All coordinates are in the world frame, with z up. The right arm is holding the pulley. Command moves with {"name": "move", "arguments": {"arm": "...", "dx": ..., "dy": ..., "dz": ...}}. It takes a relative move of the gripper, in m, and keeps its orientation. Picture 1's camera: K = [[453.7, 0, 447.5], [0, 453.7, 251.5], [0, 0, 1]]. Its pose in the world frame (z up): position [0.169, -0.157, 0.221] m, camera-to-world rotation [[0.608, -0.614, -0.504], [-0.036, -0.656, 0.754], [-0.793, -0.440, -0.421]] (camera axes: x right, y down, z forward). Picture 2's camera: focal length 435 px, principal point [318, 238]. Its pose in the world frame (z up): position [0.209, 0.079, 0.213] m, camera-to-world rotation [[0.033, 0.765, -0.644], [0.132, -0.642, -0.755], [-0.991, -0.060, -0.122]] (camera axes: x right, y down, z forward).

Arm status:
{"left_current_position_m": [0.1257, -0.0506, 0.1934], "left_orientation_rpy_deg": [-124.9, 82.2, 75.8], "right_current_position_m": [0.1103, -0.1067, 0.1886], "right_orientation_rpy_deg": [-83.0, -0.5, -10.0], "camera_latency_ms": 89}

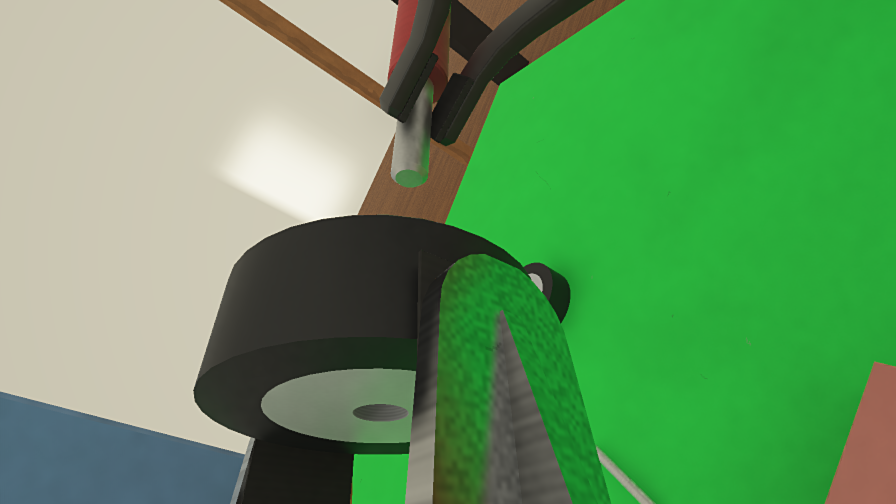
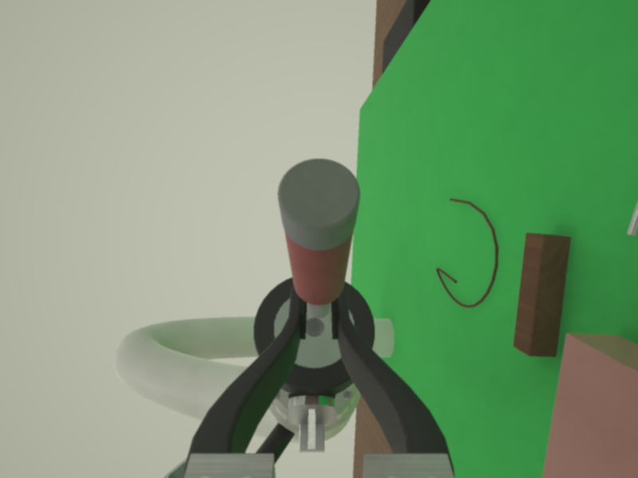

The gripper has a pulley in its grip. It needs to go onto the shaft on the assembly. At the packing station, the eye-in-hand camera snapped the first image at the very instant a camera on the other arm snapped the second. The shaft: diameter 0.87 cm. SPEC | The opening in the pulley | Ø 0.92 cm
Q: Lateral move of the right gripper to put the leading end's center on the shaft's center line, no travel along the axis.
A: {"name": "move", "arguments": {"arm": "right", "dx": 0.0001, "dy": 0.0003, "dz": -0.0021}}
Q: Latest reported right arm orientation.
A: [-83.0, -0.5, -10.0]
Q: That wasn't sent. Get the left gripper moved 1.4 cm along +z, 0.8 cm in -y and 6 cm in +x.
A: {"name": "move", "arguments": {"arm": "left", "dx": 0.0600, "dy": -0.0080, "dz": 0.0140}}
